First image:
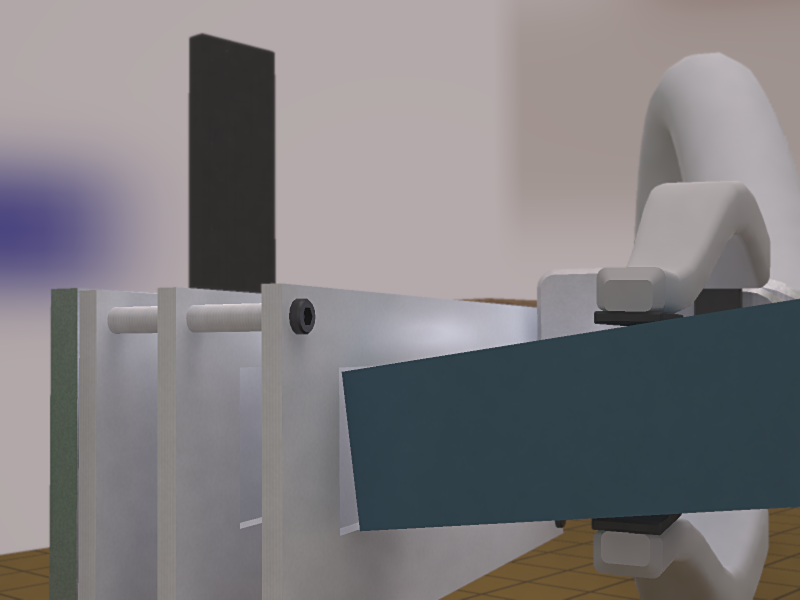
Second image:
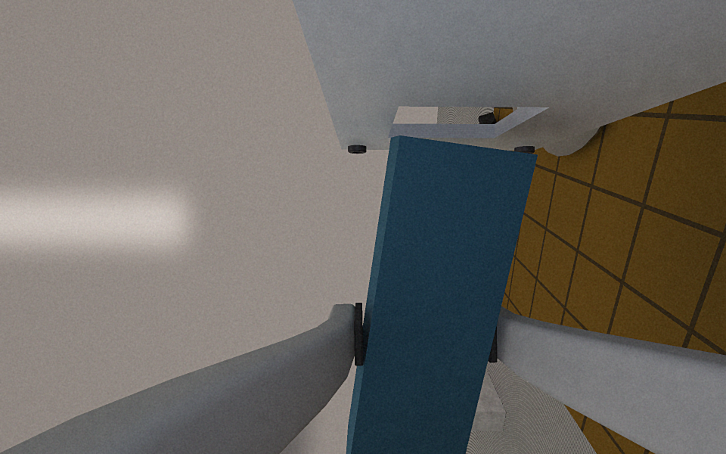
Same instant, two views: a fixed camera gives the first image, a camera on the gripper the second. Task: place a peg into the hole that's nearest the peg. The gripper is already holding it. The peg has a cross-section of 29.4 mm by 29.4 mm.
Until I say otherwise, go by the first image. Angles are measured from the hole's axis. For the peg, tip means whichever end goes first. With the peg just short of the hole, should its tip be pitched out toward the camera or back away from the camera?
Out toward the camera
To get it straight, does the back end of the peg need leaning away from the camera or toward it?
Away from the camera
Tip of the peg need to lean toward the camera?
Yes
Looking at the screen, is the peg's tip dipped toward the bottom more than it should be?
Yes
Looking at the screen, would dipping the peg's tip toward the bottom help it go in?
No
